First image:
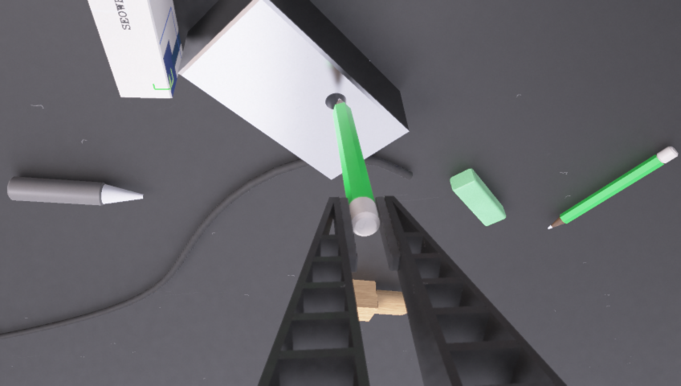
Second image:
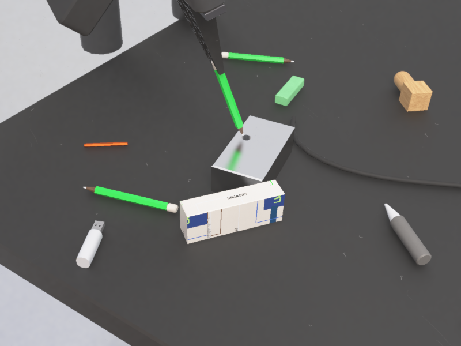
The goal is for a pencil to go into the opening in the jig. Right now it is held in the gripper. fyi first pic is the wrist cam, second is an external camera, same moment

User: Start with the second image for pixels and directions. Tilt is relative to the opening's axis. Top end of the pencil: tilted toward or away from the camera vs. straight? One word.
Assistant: toward
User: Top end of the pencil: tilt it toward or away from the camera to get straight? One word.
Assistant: away
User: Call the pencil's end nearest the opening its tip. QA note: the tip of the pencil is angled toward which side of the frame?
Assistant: Right
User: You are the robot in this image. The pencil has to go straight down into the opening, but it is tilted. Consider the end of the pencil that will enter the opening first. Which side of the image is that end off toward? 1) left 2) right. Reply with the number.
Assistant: 2
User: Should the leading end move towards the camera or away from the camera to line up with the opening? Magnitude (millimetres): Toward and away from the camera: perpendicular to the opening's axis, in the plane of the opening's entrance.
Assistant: Away, 0.3 mm
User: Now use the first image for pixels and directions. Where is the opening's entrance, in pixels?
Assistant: (335,101)
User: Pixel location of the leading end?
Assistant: (339,99)
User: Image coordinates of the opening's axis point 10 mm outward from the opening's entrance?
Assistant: (337,117)
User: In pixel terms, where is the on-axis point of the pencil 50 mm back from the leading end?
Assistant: (350,152)
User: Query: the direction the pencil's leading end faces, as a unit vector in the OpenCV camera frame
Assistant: [-0.07, -0.52, 0.85]
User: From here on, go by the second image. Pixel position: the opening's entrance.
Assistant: (246,137)
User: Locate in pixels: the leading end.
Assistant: (243,135)
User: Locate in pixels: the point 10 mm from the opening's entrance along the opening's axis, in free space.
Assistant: (246,128)
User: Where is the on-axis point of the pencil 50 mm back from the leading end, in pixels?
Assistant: (228,96)
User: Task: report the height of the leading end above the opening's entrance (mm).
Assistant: 2.3 mm
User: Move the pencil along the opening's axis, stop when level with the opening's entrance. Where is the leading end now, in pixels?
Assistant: (243,137)
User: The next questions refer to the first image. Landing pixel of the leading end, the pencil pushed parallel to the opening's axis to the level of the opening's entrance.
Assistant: (339,95)
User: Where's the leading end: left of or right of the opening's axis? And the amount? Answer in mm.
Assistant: Right, 1.5 mm
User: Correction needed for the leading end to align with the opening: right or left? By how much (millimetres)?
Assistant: Left, 1.5 mm
